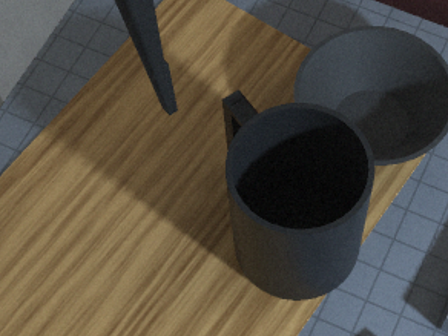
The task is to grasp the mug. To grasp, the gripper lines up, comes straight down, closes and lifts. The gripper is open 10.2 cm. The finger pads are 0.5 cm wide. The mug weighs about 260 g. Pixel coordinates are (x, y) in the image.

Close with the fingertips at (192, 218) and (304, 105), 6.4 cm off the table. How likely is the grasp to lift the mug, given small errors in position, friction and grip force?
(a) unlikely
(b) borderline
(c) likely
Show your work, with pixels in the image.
Way in: clear.
The fingers overlap it by 4.0 cm from their tips.
Width at the pads: 2.3 cm
Once gripped, the pads press on it head-on.
Weight: about 260 g
Center of mass: (292, 204), 3.3 cm horizontally from the middle of where it's gripped
The pads can hold that.
Answer: c
